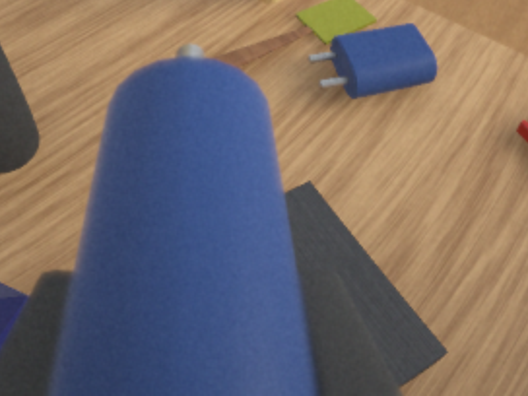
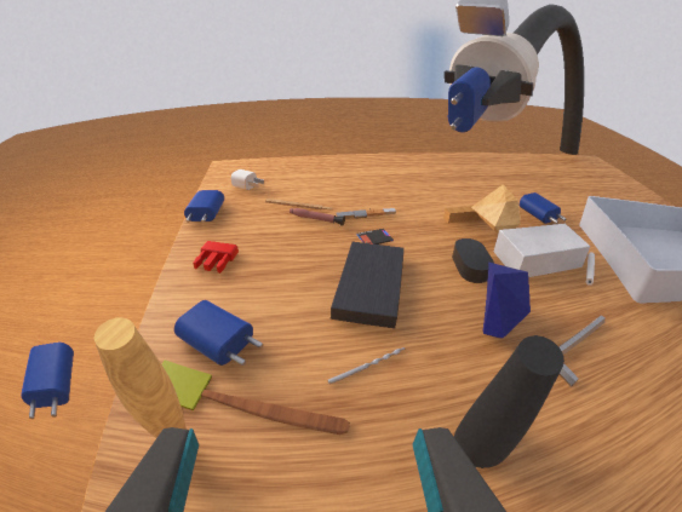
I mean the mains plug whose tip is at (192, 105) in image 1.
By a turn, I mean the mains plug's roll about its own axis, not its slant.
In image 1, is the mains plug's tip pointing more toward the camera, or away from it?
away
